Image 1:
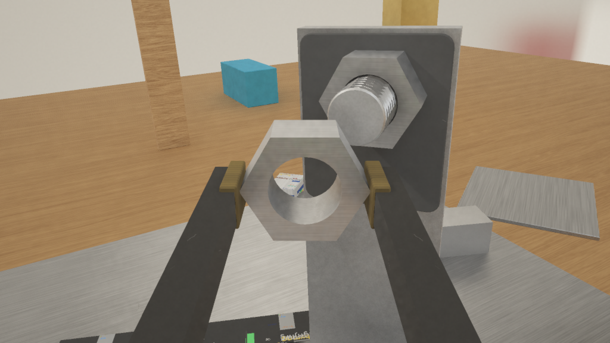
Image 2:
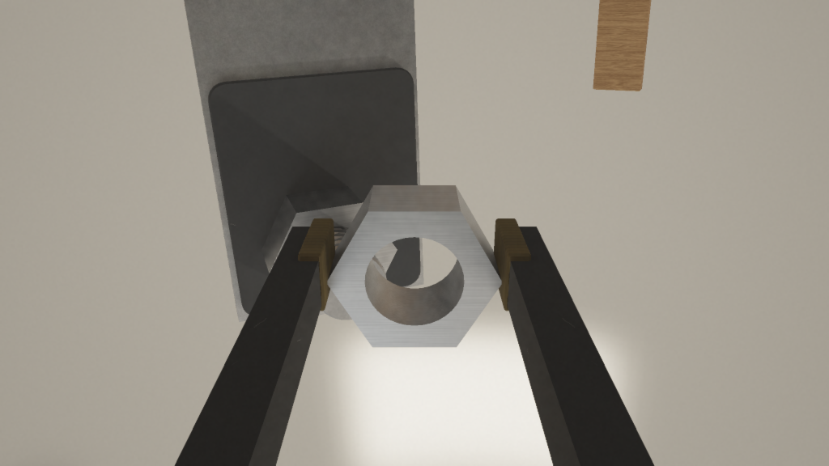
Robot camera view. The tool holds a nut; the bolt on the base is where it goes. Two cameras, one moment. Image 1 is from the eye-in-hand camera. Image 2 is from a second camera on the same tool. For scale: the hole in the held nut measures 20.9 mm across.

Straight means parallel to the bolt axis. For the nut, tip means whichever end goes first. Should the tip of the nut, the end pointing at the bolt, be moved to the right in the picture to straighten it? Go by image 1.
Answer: Yes
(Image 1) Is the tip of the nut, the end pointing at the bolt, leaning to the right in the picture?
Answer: No
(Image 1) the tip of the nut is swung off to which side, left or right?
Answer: left
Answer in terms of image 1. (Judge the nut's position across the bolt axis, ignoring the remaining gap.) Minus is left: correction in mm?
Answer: 12 mm
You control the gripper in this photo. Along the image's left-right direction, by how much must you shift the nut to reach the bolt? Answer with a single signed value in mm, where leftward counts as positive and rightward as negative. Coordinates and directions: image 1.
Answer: -12 mm
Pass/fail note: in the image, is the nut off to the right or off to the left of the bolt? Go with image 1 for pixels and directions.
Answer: Off to the left
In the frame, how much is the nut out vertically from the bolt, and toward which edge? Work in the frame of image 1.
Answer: 14 mm, toward the bottom edge
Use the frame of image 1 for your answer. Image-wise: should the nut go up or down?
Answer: Up
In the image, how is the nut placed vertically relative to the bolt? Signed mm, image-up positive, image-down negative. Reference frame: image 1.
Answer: -14 mm
